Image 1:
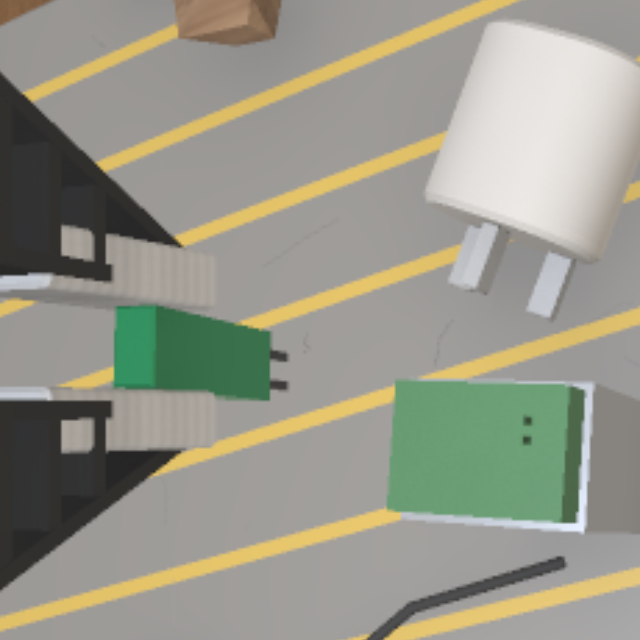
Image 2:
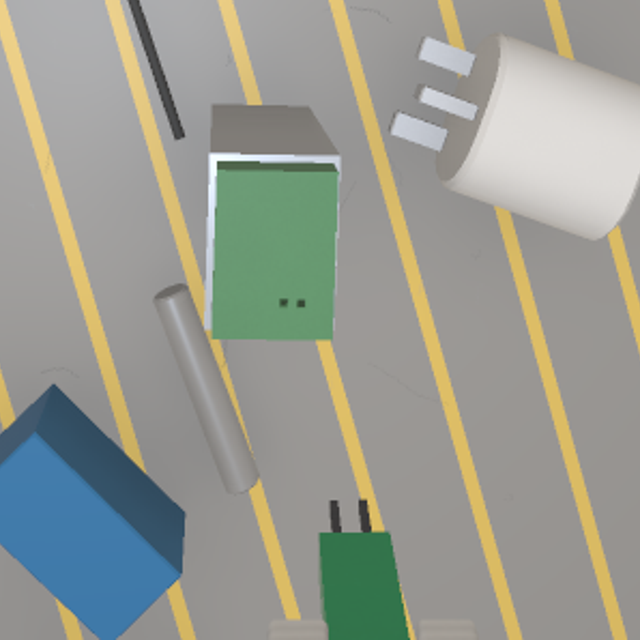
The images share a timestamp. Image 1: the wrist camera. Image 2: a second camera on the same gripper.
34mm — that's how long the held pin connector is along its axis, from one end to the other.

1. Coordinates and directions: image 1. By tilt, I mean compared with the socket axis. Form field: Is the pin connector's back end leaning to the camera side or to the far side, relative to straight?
The back end leans 5.7° to the camera side.
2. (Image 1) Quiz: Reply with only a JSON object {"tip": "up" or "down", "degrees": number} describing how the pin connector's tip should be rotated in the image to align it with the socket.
{"tip": "down", "degrees": 1.6}
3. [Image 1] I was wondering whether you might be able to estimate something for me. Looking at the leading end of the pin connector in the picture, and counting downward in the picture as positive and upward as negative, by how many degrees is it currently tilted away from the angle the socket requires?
-1.6°
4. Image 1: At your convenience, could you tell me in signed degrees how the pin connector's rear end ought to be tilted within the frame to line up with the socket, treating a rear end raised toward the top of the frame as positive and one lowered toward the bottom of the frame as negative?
+1.6°
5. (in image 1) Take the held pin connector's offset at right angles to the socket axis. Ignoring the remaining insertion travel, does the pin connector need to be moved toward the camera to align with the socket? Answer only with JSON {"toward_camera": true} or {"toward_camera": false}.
{"toward_camera": true}
